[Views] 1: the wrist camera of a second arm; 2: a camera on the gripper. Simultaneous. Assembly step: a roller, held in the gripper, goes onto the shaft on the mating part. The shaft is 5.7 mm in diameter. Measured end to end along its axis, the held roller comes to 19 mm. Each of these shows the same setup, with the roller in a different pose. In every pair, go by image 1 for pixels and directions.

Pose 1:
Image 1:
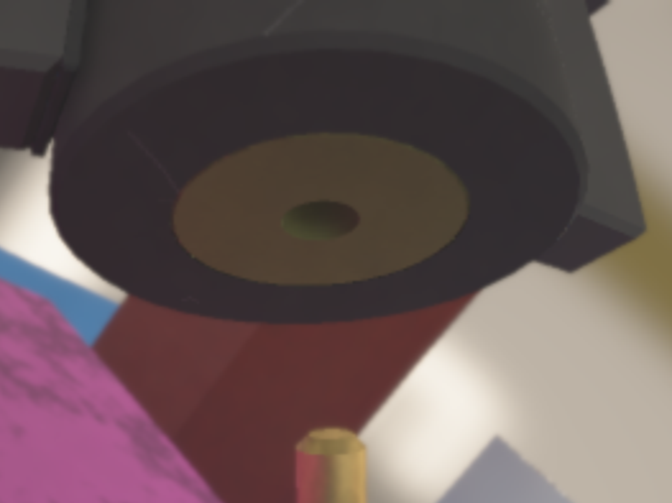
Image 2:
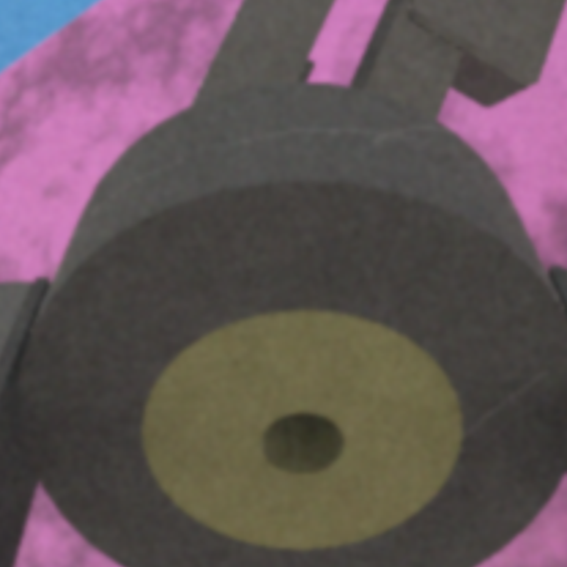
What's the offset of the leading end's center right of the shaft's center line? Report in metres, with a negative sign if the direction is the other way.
0.000
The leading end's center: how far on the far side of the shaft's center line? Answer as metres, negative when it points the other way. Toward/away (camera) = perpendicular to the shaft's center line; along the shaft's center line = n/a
-0.001
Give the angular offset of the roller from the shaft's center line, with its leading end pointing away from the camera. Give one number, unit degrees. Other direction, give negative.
-29
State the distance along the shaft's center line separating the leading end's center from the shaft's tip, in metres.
0.017

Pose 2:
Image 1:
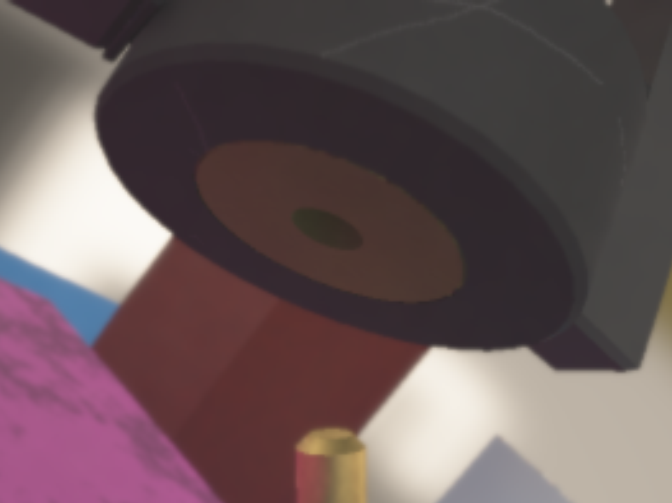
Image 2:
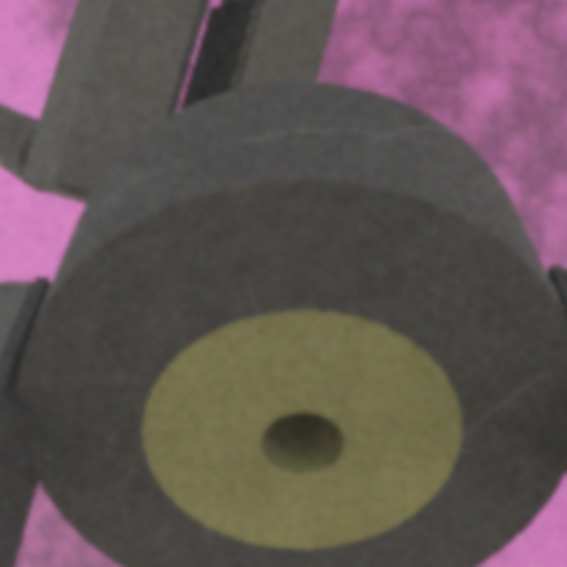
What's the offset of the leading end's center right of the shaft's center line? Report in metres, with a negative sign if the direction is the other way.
0.000
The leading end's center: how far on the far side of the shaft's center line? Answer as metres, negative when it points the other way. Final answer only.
0.000
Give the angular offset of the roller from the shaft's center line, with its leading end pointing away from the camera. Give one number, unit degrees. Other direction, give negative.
-26
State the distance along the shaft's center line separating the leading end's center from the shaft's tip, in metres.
0.017

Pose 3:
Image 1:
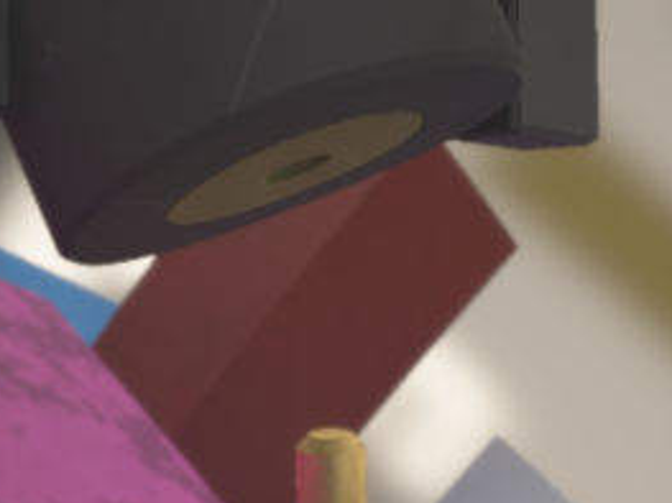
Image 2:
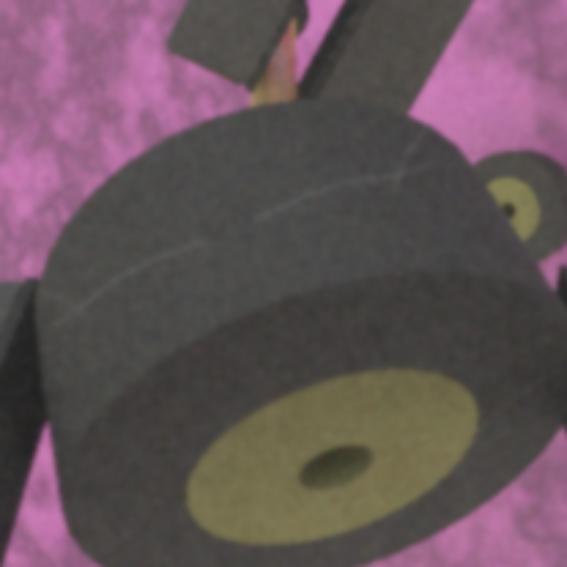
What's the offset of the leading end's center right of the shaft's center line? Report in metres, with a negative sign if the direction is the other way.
-0.002
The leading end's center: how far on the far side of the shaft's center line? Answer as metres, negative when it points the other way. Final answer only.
+0.004
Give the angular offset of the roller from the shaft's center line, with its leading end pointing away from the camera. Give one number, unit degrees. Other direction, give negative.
-6
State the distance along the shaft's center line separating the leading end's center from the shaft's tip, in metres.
0.022

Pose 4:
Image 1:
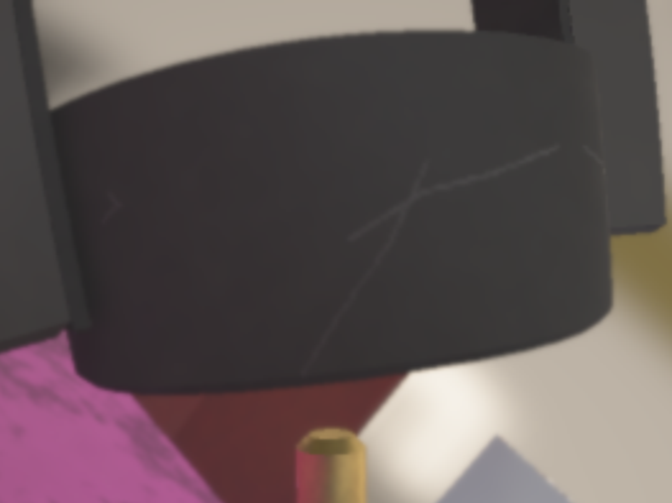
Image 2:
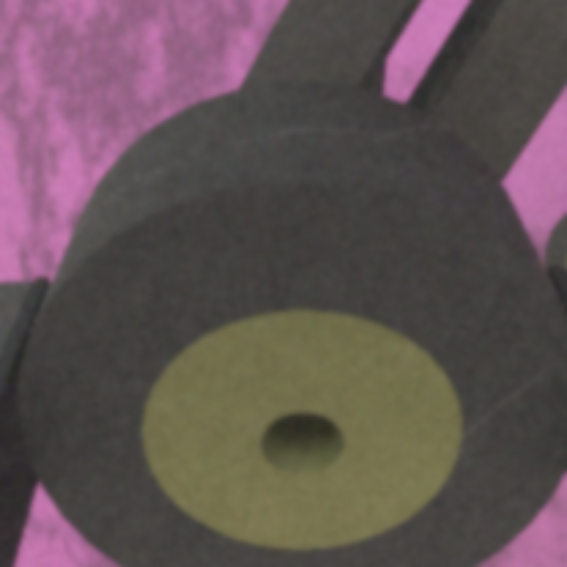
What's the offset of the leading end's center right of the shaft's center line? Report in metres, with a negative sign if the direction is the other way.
+0.001
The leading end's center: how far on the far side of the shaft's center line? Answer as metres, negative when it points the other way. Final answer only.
-0.002
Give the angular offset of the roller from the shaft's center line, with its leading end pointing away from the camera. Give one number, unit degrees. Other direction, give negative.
+4
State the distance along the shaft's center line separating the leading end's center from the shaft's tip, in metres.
0.009

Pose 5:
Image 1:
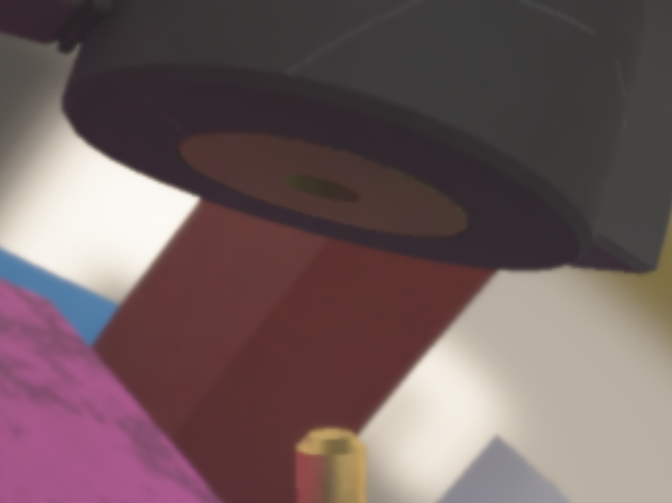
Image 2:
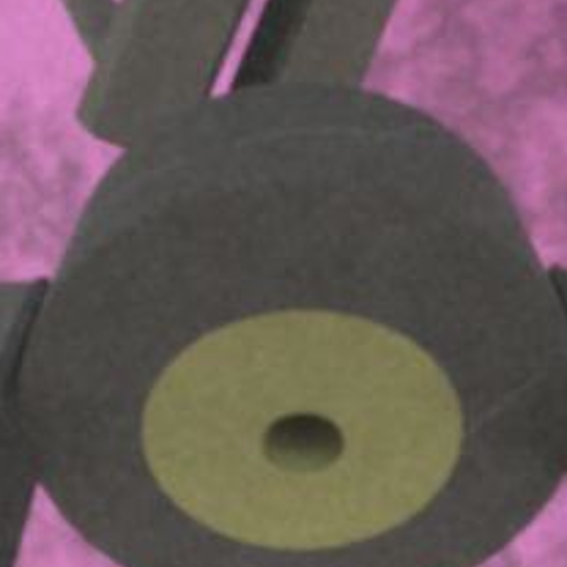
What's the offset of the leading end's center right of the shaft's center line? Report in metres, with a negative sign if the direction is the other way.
0.000
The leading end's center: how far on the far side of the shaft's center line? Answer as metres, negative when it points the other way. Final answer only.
-0.001
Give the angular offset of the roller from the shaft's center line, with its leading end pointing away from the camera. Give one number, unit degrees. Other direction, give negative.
-10
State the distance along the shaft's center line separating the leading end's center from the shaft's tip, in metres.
0.020
